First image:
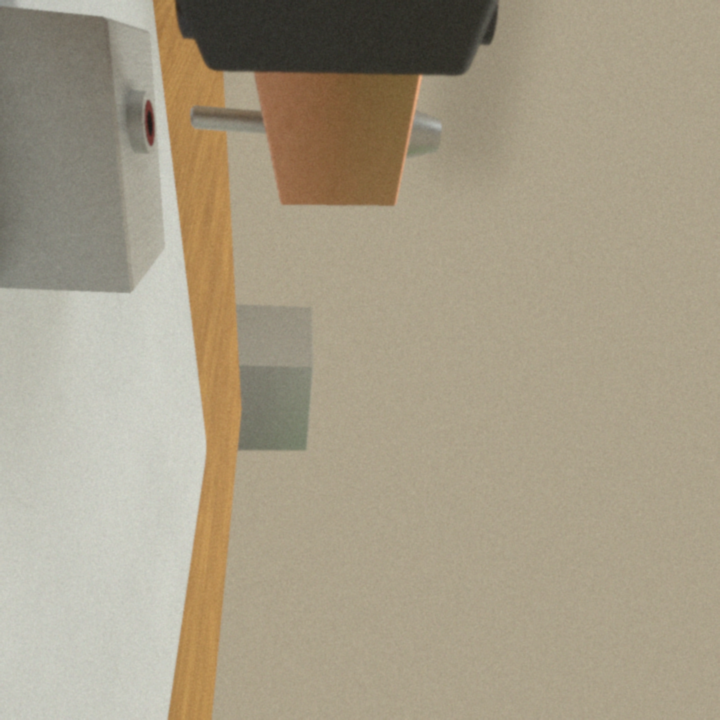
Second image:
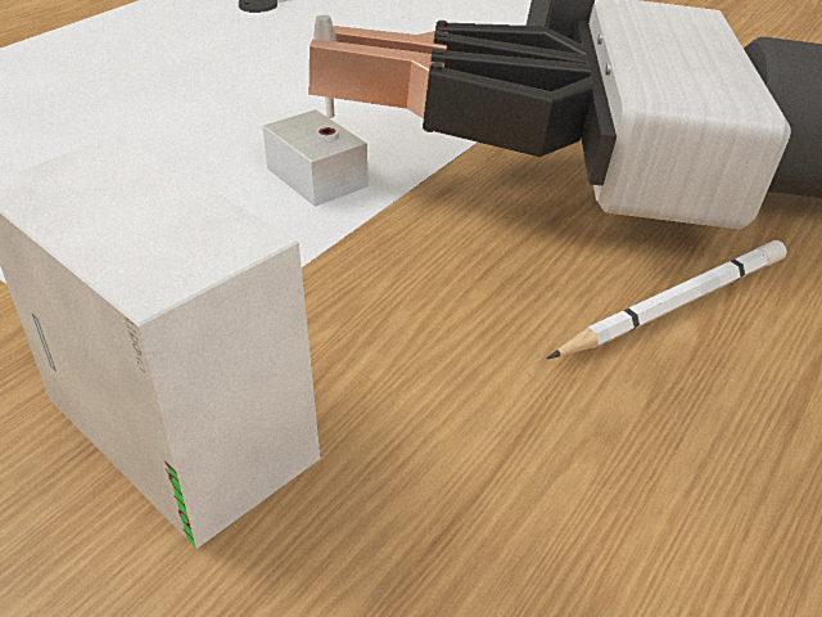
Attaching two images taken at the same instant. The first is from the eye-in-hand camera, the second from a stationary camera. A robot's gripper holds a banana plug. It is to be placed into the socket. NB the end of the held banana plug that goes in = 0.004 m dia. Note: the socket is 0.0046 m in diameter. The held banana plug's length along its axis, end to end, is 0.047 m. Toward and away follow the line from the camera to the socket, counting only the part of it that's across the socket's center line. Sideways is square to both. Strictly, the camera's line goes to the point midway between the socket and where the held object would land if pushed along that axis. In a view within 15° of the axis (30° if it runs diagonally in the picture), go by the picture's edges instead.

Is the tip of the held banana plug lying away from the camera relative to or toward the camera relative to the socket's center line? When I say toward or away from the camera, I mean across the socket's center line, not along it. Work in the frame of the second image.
toward
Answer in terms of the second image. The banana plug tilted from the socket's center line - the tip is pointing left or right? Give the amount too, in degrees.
right, 0.6°
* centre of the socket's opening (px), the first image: (149, 123)
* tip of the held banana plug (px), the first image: (191, 116)
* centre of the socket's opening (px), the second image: (327, 131)
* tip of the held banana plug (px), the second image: (330, 116)
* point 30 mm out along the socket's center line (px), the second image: (323, 70)
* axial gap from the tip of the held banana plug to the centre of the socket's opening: 7.8 mm
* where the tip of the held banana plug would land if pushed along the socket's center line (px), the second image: (331, 132)
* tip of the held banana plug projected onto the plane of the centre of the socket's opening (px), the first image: (147, 113)
